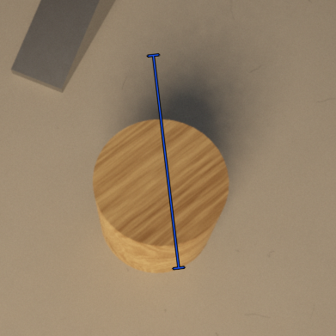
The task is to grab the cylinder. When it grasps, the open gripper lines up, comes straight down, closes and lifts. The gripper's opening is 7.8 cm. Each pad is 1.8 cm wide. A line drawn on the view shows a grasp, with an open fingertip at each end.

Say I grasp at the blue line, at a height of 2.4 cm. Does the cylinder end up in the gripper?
Yes.
